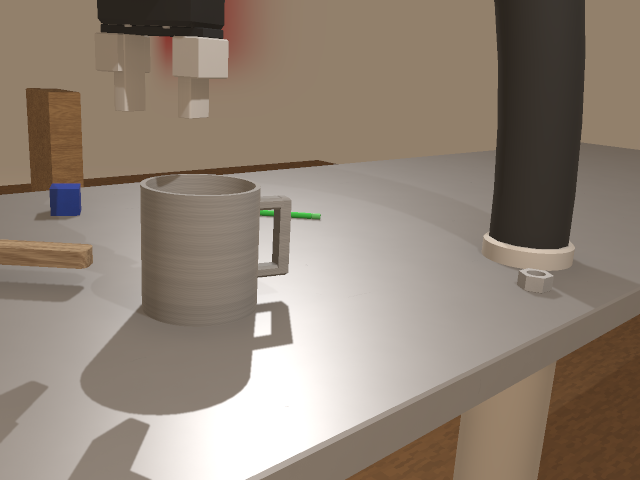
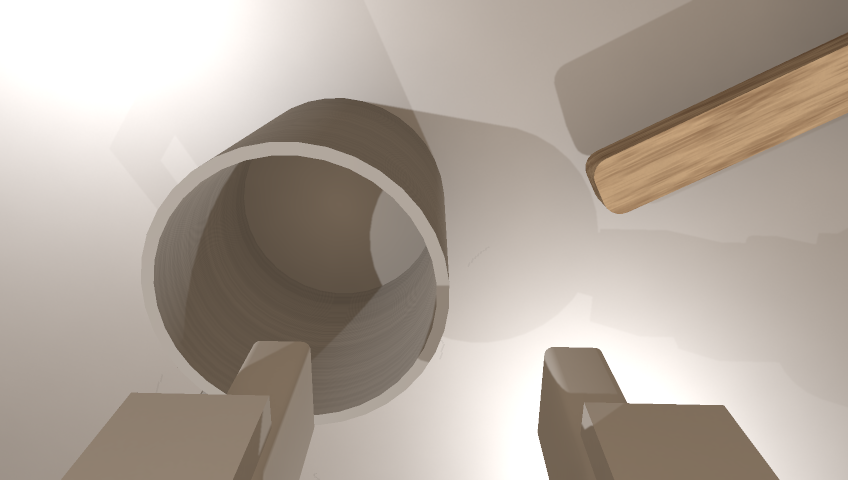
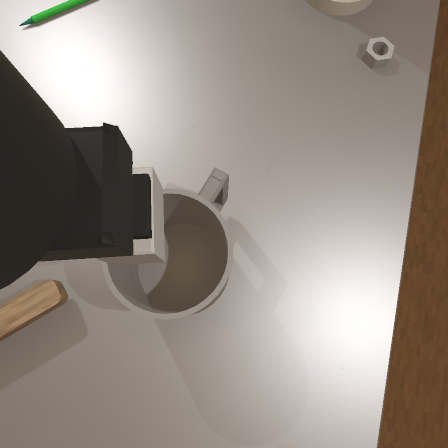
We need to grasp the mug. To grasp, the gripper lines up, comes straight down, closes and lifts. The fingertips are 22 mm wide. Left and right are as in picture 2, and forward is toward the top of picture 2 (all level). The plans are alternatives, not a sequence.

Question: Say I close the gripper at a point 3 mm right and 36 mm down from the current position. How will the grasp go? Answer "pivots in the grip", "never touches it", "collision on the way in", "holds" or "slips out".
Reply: never touches it

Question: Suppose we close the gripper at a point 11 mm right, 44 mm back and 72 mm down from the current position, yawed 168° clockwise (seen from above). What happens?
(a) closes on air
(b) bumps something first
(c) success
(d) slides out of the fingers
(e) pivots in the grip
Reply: b

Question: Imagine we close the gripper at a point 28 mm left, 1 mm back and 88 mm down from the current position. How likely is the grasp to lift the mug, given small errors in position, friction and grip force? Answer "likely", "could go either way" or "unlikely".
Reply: unlikely

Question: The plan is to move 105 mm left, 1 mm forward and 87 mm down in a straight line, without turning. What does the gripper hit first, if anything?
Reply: The mug
